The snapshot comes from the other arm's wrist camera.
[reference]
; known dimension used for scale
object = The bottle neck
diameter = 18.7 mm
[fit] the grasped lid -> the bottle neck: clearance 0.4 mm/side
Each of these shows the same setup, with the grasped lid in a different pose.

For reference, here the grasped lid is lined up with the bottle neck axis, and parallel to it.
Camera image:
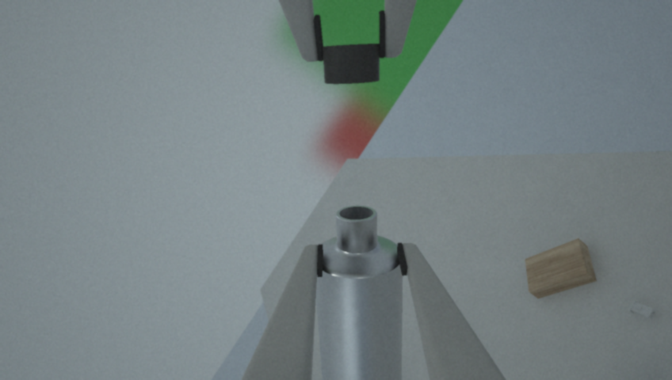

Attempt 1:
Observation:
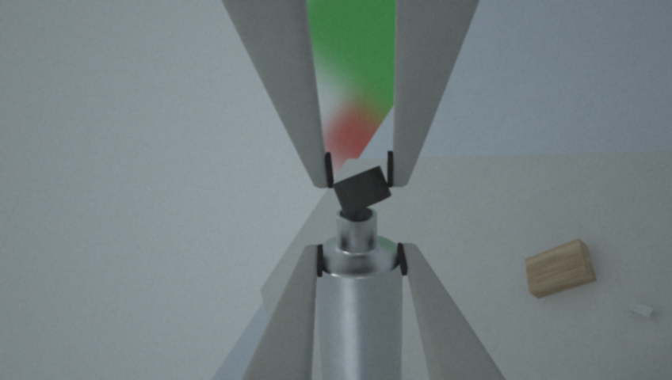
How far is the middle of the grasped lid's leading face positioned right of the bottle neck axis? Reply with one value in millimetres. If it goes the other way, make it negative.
5.1
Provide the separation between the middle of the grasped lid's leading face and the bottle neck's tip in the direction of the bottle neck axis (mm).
6.3

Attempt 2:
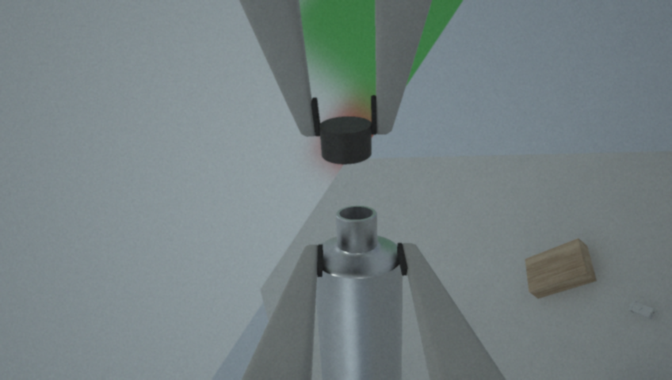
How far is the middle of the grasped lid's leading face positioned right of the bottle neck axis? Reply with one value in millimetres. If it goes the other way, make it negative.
-3.4
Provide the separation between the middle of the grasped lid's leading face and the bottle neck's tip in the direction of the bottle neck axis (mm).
26.1

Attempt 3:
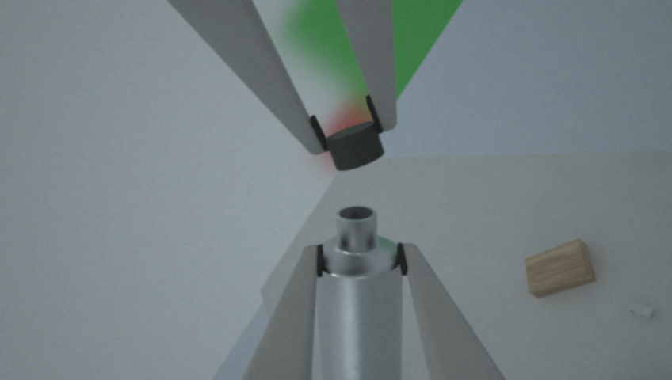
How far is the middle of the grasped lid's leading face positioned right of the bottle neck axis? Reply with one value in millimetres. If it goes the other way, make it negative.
2.5
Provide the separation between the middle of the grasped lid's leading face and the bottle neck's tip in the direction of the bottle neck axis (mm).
24.1

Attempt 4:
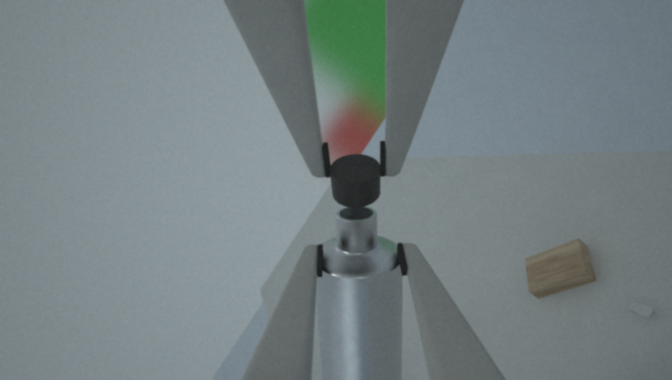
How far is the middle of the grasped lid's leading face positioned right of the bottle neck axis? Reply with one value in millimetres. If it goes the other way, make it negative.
0.3
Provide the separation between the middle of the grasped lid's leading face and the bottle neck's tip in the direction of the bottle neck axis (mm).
7.8

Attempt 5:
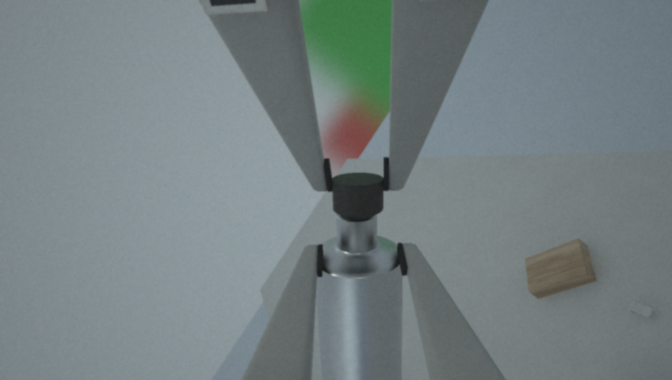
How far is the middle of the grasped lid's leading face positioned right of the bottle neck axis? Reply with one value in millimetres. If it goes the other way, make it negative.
0.8
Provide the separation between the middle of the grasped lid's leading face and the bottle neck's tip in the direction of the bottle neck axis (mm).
3.5

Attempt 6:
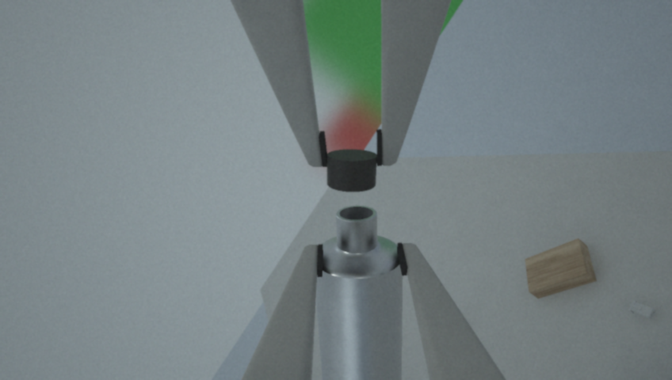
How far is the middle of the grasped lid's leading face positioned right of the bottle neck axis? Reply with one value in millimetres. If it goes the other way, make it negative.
-1.8
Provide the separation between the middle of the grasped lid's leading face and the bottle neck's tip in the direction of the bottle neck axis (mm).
12.0

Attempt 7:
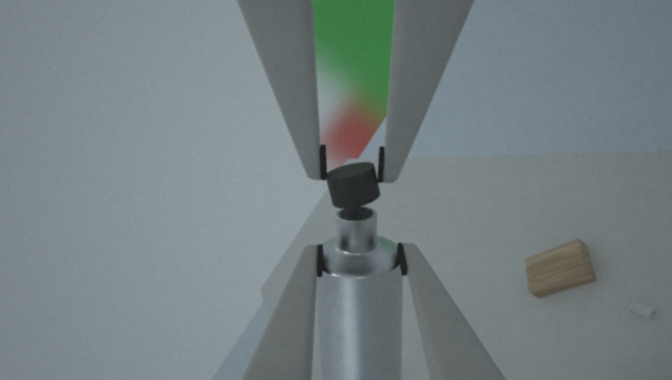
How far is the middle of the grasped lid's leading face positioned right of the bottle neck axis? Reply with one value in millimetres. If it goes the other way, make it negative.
0.3
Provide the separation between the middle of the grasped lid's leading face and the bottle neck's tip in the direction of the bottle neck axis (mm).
6.0
